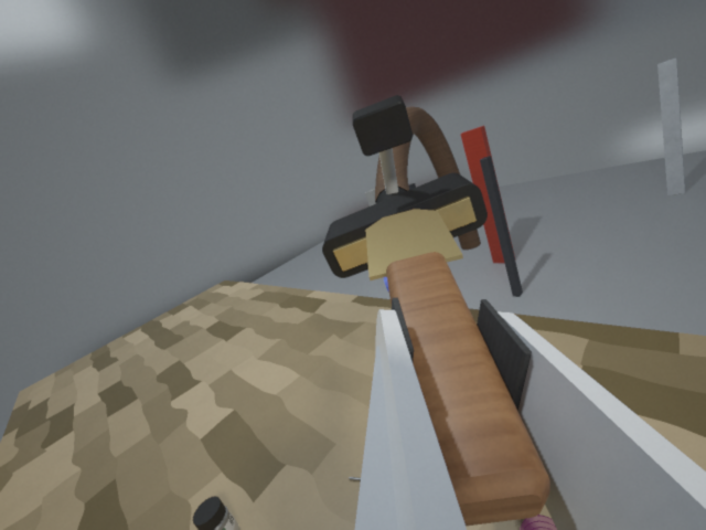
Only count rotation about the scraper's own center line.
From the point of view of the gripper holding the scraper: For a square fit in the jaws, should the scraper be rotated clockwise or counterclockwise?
clockwise
